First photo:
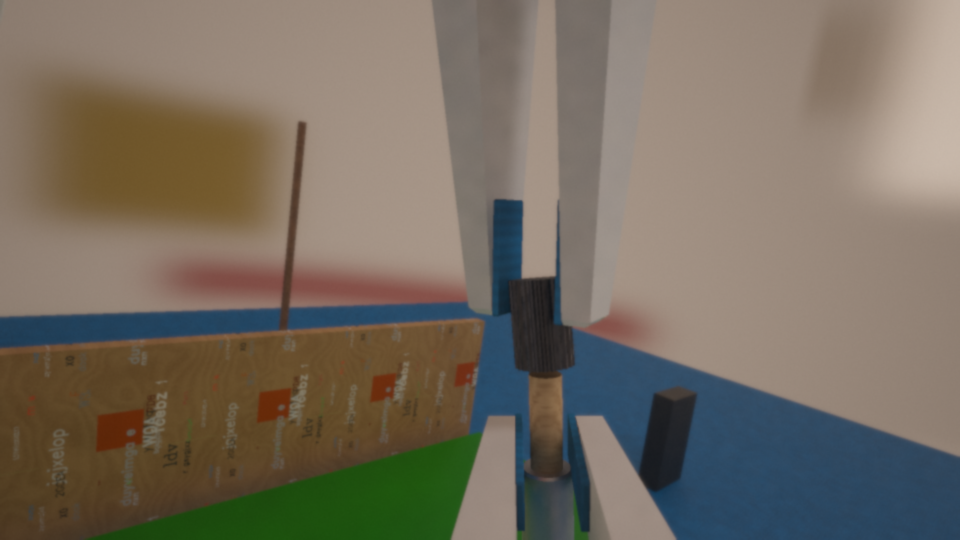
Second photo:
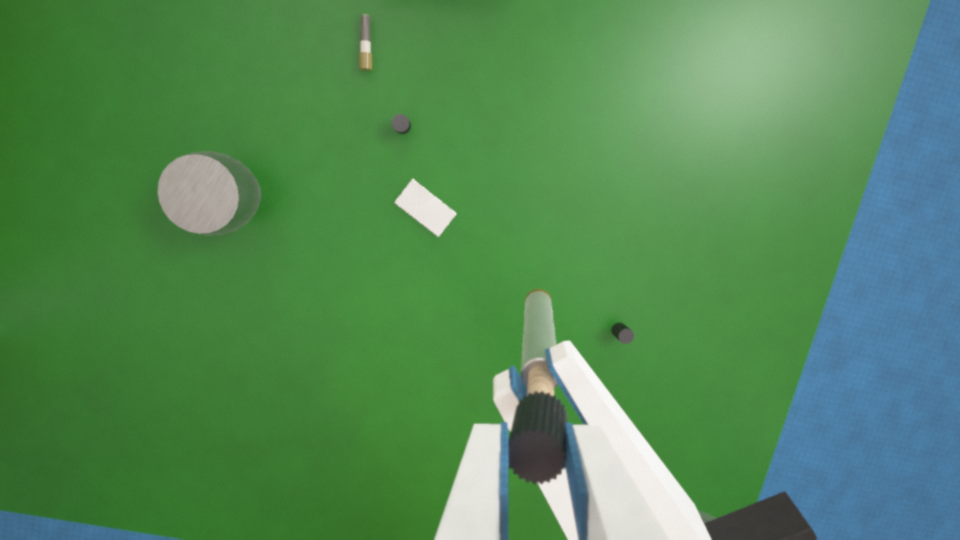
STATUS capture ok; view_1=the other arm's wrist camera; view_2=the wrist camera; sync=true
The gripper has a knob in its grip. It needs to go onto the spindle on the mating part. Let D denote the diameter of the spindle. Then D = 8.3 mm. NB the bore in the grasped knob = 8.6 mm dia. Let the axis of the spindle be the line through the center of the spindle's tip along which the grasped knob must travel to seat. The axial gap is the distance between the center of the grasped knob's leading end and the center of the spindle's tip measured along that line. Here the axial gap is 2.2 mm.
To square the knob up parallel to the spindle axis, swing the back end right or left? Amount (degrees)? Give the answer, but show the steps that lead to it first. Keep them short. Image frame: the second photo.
Leading end at (541, 414)
20 mm back along its center line: (536, 453)
If it were straight, that would be at (542, 454)
The difference has a component of 6.0 px left
At about 4.03 px/mm, that's 6.0 / 4.03 = 1.5 mm
Its back end leans asin(1.5 / 20) = 4° that way, so its leading end points right
So: 4° right

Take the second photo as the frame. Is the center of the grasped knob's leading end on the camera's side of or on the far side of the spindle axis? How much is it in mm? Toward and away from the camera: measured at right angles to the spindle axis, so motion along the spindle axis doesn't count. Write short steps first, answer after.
The second photo: leading end at (541, 414), spindle at (541, 411)
The first photo: leading end at (544, 365), spindle at (545, 374)
Let g be the gap along the axis, d the offset away from the second photo's camera, and s the offset to the right in the second photo
s ≈ 0.0 mm
In the second photo it looks 1.0 mm out along the axis: 0.47 g + 0.88 d = 1.0
In the first photo it looks 2.1 mm out along the axis: 0.96 g - 0.25 d - 0.11 s = 2.1
Solving: g = 2.2 mm, d = 0.0 mm
So: 0.0 mm
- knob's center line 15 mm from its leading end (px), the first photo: (540, 305)
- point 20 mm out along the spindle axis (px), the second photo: (542, 449)
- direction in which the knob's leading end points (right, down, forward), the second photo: [0.18, -0.20, 0.96]
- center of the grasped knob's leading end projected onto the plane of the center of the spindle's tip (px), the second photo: (541, 411)
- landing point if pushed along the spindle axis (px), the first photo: (545, 373)

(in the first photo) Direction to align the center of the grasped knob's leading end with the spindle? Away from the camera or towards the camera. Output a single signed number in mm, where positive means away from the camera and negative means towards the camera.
0.0
